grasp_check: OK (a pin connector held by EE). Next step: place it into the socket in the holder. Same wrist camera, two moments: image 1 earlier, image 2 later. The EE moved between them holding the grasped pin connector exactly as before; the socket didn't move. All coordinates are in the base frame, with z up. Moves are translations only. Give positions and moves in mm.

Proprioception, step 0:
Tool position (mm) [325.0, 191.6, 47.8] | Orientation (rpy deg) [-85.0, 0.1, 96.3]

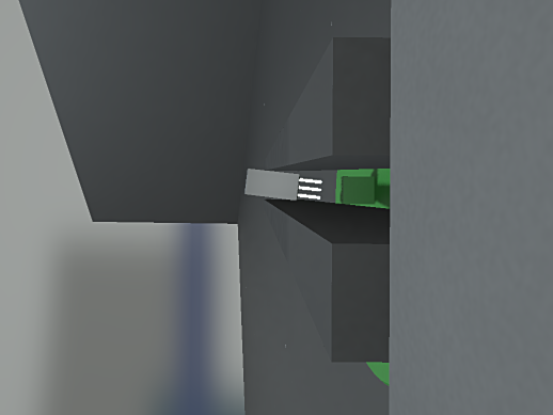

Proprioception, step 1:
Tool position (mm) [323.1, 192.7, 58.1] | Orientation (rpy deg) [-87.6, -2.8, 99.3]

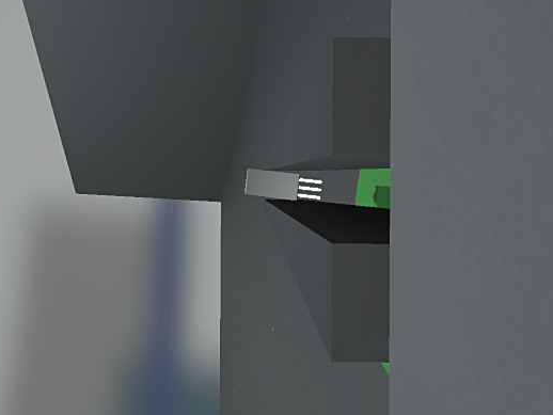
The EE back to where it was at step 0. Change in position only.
[1.9, -1.1, -10.3]
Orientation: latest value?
[-87.6, -2.8, 99.3]
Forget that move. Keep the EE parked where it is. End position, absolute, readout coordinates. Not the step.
[323.1, 192.7, 58.1]
